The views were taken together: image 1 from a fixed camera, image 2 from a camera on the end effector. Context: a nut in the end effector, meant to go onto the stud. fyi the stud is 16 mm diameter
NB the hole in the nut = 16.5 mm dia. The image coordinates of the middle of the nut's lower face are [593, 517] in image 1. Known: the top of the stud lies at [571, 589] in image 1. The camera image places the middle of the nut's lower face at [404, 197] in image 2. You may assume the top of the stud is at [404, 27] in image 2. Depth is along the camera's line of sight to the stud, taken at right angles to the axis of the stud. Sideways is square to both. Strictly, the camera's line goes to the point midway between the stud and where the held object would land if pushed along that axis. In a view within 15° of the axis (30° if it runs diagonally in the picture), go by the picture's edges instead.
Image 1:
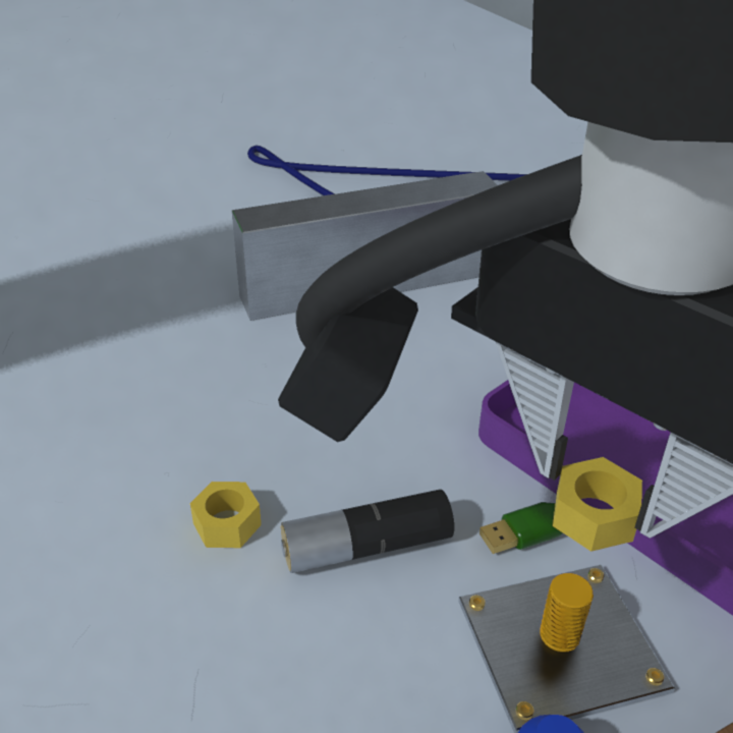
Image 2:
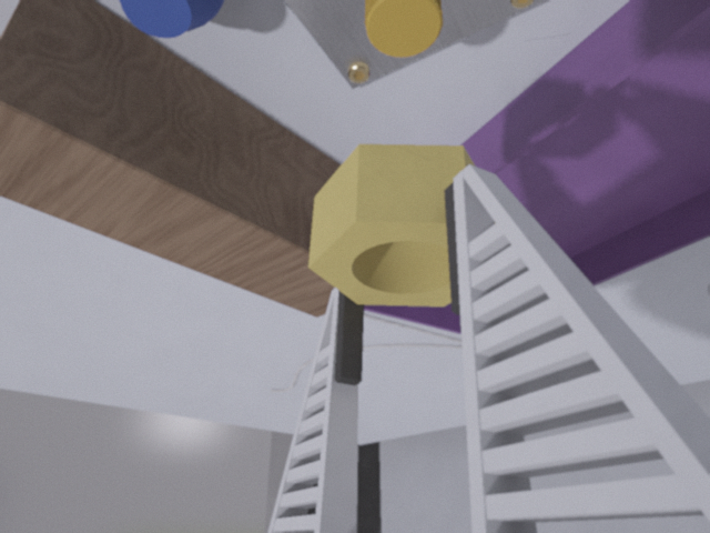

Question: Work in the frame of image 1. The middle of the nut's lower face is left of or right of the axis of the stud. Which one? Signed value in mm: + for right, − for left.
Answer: 0.8
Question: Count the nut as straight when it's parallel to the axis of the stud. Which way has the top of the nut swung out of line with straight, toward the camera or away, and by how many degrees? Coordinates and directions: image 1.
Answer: Toward the camera, 2°
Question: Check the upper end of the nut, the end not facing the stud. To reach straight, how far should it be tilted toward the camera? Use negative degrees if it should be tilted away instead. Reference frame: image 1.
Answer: -2°
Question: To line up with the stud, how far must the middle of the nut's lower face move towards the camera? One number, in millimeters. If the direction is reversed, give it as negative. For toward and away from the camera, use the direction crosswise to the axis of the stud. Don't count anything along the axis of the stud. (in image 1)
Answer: -1.5
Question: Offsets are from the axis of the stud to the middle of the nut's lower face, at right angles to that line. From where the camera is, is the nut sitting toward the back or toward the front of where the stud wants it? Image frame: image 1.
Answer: front
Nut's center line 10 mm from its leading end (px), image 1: [598, 497]
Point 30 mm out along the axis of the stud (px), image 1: [586, 535]
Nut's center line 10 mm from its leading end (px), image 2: [405, 249]
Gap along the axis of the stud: 41.5 mm
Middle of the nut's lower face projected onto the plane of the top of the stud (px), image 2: [395, 30]
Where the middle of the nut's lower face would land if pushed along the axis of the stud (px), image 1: [573, 593]
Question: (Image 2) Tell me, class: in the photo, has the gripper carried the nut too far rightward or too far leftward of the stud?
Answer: It has carried it too far leftward.
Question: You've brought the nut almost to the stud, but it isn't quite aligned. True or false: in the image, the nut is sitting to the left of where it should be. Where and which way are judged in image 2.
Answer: True
